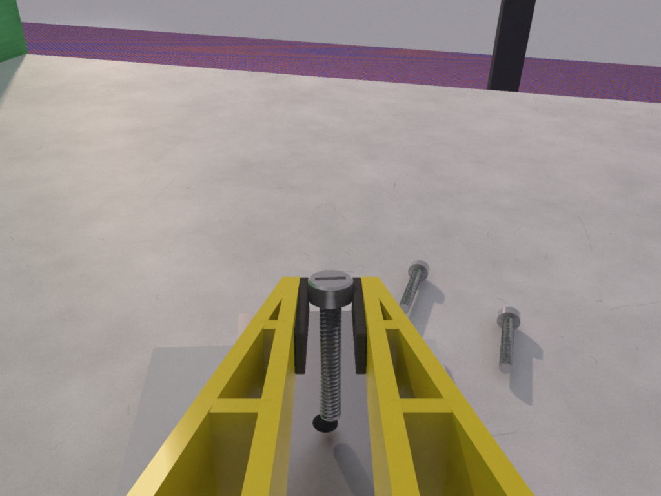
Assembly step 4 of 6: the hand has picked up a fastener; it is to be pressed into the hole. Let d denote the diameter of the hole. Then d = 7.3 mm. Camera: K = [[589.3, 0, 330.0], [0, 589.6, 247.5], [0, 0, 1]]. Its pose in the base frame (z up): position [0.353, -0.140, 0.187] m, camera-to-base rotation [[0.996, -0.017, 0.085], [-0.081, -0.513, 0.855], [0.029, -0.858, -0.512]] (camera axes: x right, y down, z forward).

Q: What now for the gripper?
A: Swing the fastener's rear end 8 degrees toward the viewer, pivoting on its tip. Move the fastener 1.4 mm to the left and 1.3 mm away from the viewer. Then guide it straight in.

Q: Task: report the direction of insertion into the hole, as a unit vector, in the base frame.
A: [0.00, 0.00, -1.00]

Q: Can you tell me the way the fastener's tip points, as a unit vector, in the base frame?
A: [0.02, -0.15, -0.99]

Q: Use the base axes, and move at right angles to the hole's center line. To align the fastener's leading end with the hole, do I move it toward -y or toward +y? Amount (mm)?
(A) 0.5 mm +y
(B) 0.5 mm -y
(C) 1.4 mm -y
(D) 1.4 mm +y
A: D

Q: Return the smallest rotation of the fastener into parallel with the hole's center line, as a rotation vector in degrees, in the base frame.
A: [8, 1, 0]

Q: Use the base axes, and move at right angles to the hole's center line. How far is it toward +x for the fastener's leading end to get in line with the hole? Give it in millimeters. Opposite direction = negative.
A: -1.2
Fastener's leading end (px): (330, 415)
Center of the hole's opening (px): (325, 422)
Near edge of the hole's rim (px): (324, 432)
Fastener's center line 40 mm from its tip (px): (330, 285)
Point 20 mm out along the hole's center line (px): (327, 369)
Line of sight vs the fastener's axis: 52 degrees

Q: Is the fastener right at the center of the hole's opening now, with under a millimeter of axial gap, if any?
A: No
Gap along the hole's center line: 4.4 mm
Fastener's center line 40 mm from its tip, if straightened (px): (335, 297)
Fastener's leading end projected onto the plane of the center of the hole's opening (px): (330, 426)
